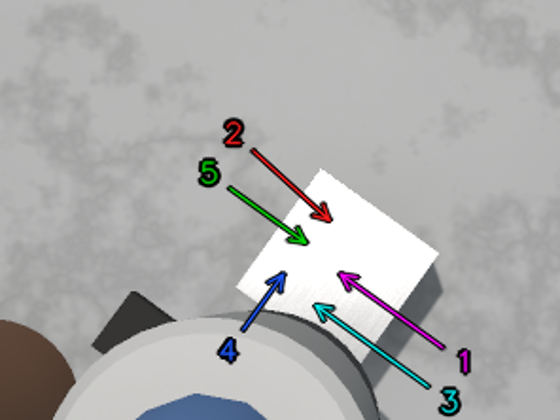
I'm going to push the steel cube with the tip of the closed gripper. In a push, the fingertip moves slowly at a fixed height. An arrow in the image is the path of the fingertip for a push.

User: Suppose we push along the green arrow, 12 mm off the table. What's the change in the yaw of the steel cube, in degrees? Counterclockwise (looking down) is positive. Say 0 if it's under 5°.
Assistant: 0
